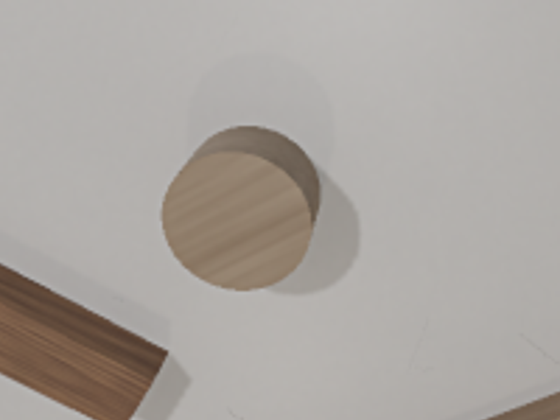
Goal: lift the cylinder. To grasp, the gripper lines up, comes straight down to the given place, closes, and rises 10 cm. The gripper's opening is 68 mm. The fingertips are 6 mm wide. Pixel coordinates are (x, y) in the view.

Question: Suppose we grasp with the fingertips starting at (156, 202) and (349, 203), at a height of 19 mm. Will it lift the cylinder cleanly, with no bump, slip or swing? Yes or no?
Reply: Yes
